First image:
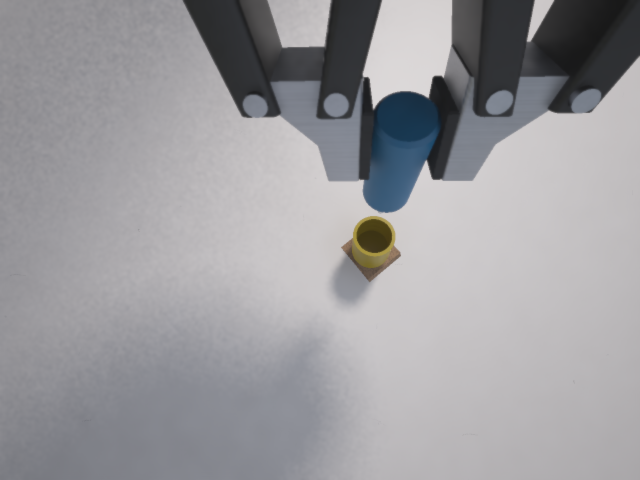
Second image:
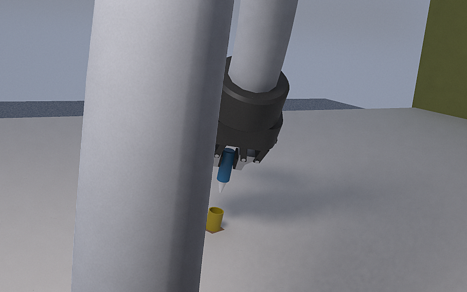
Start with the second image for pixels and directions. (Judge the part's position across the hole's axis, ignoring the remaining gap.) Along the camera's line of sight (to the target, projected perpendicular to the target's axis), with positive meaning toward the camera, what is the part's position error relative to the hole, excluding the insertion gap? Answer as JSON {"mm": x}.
{"mm": 1}
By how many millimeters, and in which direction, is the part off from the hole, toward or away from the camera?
1 mm toward the camera
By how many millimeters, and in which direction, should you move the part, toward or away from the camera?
1 mm away from the camera
